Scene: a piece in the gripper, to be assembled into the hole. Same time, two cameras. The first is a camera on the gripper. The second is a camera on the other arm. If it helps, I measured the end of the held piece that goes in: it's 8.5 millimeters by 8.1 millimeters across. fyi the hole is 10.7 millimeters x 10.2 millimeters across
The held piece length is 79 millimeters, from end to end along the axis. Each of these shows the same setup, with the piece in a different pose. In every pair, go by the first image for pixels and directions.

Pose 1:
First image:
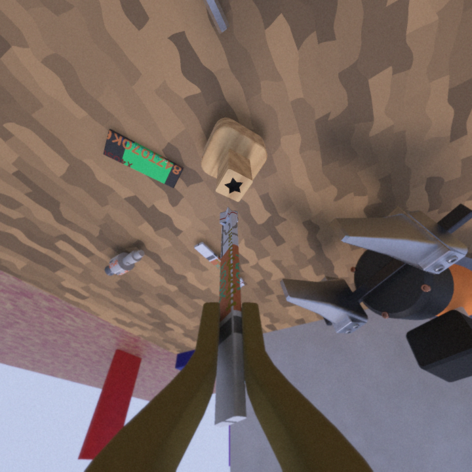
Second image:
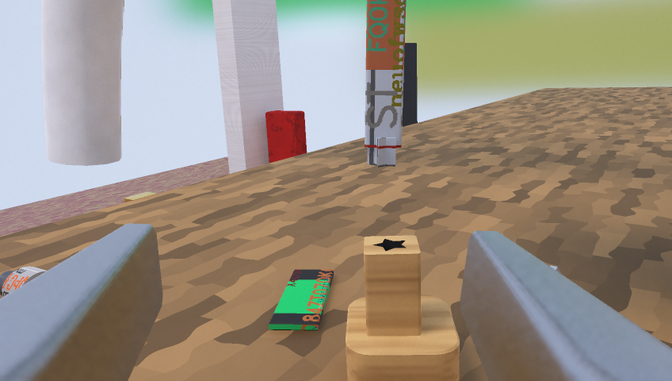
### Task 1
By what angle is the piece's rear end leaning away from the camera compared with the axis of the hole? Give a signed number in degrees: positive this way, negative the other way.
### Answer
-2.9
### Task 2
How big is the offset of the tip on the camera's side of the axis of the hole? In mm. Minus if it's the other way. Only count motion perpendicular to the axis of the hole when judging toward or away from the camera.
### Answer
-1

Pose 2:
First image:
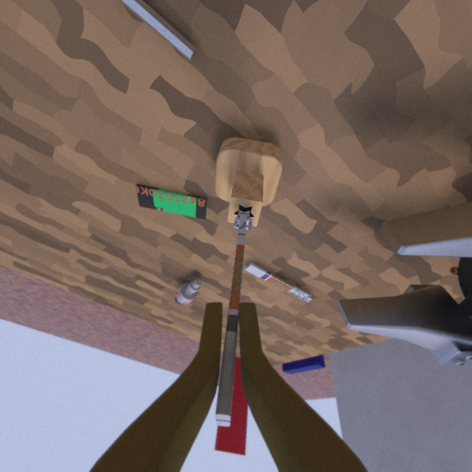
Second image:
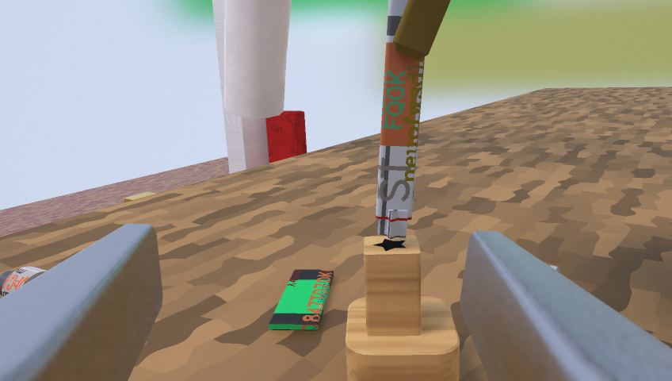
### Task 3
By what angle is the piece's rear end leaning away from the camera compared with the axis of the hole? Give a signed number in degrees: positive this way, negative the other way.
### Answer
-4.9
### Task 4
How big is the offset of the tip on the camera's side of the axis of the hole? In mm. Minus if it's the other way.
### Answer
0

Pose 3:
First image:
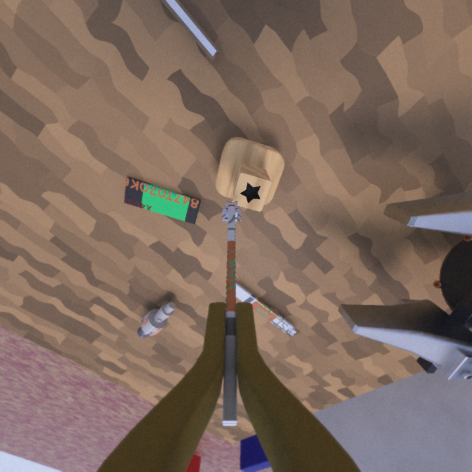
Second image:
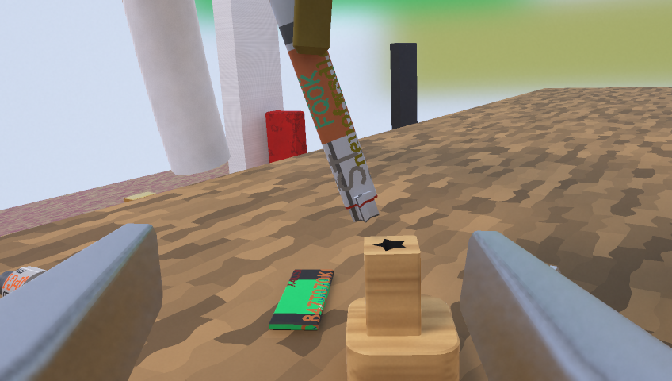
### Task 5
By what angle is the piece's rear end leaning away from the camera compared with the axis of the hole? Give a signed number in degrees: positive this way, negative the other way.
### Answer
+17.3
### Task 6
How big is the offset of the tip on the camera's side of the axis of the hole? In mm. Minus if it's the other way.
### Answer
-5

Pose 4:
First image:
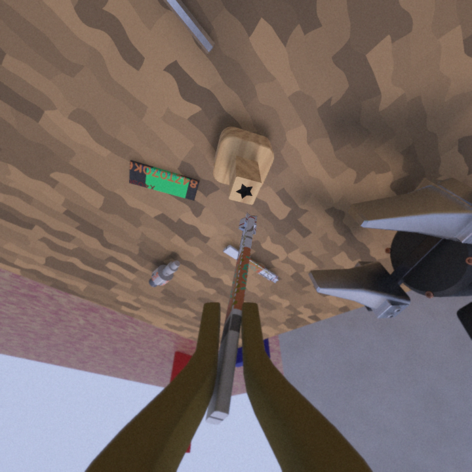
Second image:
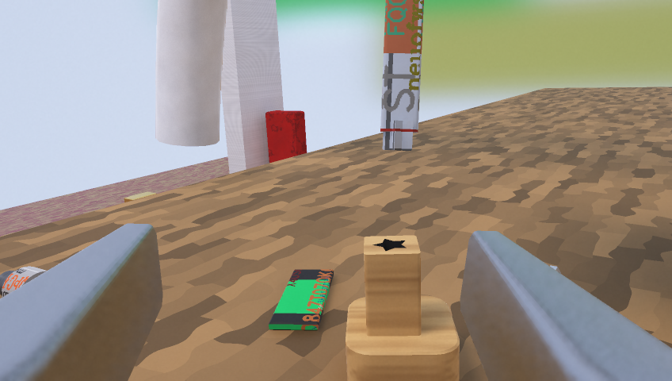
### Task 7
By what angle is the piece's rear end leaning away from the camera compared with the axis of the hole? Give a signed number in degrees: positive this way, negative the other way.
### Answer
-7.7
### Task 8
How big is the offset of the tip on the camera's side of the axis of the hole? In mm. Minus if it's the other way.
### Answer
+2

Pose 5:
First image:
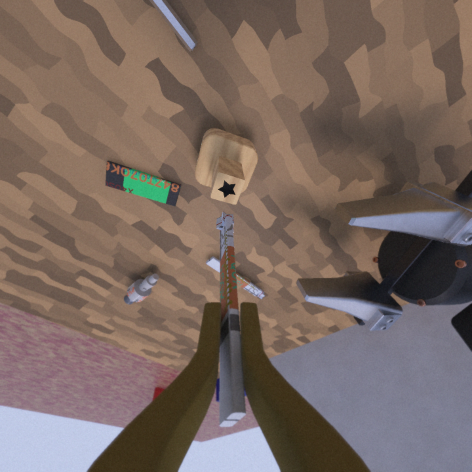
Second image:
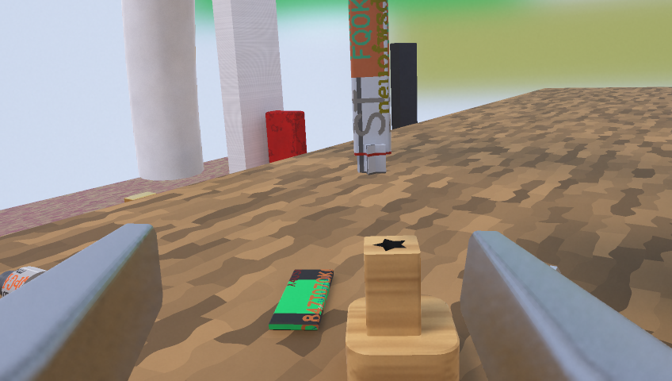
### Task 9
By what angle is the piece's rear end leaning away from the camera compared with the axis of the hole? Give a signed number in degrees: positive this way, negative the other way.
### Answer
0.0
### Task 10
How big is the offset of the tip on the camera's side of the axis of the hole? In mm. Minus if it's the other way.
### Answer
-4
